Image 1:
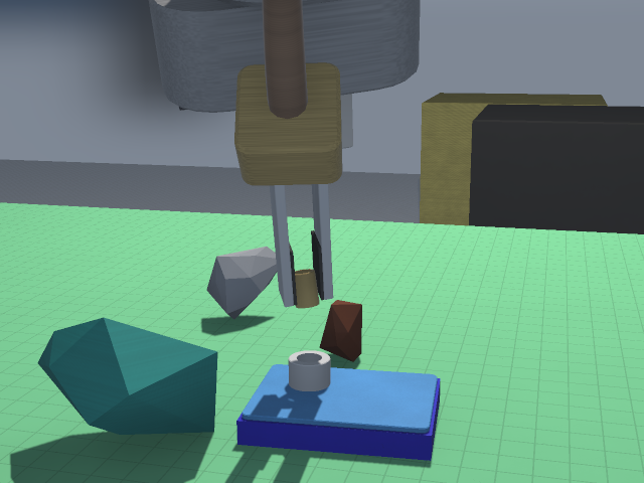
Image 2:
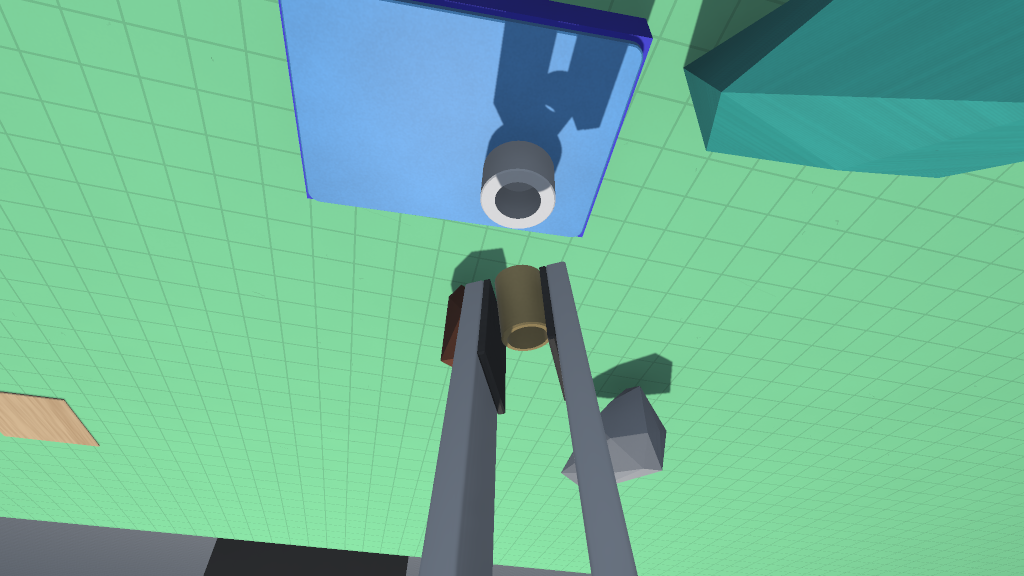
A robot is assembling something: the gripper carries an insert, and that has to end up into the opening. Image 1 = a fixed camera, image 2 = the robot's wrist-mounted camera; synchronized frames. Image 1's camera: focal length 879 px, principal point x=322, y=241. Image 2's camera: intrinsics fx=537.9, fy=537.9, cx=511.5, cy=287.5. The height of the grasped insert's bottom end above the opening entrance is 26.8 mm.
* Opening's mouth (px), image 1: x=309, y=357
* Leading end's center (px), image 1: x=307, y=305
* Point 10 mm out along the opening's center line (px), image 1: x=309, y=339
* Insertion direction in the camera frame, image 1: [0.01, 0.97, 0.24]
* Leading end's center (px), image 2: x=518, y=280
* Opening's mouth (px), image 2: x=517, y=201
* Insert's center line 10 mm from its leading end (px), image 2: x=523, y=312
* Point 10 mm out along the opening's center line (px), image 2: x=517, y=224
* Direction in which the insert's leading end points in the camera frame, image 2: [-0.11, -0.78, 0.61]
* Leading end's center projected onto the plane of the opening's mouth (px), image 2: x=520, y=212
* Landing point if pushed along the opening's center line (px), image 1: x=308, y=354

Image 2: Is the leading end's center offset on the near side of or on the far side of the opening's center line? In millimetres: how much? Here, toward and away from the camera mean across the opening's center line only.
4.2 mm to the far side

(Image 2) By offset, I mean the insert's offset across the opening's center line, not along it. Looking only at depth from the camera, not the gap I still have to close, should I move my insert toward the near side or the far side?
Toward the near side.

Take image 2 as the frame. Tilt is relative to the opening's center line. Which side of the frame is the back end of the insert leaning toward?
Right

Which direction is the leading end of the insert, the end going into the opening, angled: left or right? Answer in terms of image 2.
left

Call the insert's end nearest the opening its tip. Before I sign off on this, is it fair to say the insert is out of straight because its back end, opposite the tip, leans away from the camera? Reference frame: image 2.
Yes

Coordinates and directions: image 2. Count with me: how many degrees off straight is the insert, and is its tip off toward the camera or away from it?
4 degrees, toward the camera.

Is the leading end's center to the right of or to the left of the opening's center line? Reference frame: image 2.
Right

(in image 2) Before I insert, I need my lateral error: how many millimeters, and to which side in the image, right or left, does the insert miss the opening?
0.7 mm, right

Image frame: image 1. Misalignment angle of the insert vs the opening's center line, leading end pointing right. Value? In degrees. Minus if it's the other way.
8

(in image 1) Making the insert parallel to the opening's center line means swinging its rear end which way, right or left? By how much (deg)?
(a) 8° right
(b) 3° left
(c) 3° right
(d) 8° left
a

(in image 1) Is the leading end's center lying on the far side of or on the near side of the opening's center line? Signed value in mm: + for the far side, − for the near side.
4.3

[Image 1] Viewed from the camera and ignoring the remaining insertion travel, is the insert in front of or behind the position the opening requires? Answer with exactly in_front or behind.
behind
